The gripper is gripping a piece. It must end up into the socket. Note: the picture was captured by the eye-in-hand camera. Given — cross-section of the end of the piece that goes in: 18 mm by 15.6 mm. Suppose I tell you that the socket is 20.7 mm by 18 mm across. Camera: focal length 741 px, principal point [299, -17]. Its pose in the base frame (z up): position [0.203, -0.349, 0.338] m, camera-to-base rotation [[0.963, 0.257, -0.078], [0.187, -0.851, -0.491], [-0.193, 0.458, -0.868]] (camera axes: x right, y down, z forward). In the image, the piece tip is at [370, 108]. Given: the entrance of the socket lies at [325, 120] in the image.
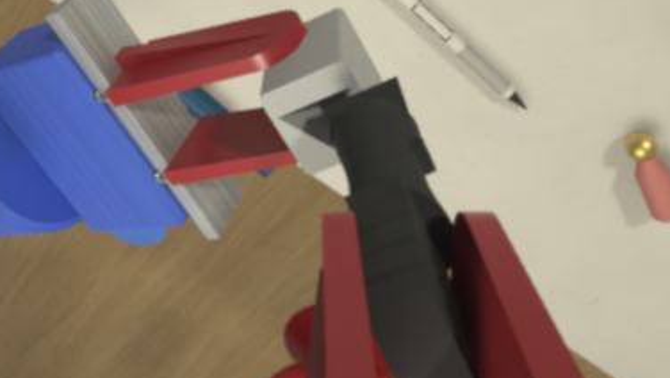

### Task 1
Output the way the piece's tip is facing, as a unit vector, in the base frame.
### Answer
[-0.14, -0.27, -0.95]
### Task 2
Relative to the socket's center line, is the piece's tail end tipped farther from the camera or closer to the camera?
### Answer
closer
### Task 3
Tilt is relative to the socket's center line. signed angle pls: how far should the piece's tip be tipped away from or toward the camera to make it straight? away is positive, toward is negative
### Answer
-10°
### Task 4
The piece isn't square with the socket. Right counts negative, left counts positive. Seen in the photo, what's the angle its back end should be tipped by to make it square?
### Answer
2°
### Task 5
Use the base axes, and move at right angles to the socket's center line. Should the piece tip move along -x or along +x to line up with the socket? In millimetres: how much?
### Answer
9.1 mm -x
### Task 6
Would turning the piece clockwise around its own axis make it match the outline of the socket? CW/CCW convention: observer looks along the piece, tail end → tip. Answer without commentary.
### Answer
no
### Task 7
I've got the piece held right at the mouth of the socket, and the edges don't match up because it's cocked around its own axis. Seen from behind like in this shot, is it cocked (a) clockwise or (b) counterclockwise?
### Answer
a
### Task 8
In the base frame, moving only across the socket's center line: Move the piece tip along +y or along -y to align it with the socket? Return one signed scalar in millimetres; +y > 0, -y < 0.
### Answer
-8.6
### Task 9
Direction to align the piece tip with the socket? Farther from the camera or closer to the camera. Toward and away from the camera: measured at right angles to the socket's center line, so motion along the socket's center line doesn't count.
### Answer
farther
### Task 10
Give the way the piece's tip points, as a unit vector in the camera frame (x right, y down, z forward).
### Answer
[0.00, -0.24, 0.97]
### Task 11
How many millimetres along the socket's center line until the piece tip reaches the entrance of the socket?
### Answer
4.4 mm
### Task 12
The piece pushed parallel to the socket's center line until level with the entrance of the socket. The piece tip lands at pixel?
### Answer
[369, 98]
